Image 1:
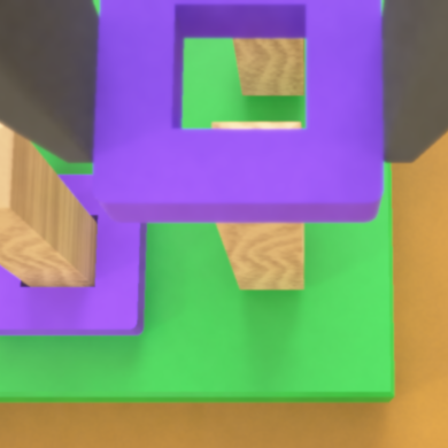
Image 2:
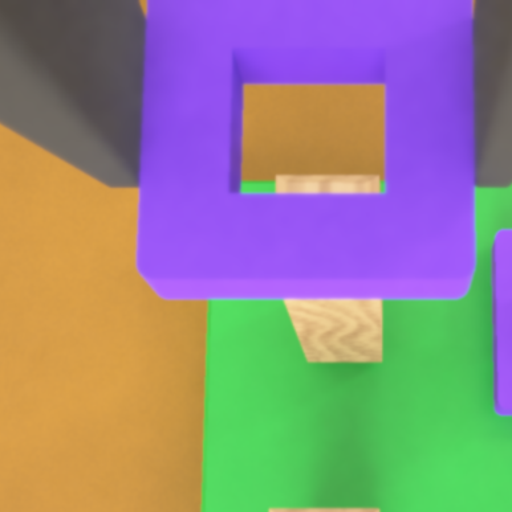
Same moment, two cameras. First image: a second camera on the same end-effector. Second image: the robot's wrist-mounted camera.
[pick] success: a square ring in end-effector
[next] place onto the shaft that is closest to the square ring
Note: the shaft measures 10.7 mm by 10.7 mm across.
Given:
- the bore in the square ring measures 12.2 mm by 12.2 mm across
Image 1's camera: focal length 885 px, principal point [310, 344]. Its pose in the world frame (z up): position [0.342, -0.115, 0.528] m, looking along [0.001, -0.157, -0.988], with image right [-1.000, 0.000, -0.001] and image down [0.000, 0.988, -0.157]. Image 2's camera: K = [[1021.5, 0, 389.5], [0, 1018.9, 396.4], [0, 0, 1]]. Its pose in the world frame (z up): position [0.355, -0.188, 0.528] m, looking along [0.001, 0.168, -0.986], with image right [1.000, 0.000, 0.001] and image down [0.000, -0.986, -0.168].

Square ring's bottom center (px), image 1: [244, 96]
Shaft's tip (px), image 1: [255, 160]
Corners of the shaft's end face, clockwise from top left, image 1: [222, 128], [289, 128], [288, 192], [221, 192]
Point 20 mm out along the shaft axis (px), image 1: [242, 84]
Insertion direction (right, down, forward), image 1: [0.00, 0.16, 0.99]
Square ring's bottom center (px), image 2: [313, 151]
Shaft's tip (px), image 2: [326, 219]
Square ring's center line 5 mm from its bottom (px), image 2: [309, 126]
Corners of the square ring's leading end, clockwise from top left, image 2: [165, 9], [465, 9], [469, 300], [154, 300]
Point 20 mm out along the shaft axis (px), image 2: [311, 137]
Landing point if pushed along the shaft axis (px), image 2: [326, 220]
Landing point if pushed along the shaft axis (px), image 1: [255, 160]

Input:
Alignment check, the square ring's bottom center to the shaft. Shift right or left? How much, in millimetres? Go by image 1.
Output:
0.0 mm

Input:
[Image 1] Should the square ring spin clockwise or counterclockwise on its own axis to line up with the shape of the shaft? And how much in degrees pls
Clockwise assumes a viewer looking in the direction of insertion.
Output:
0°
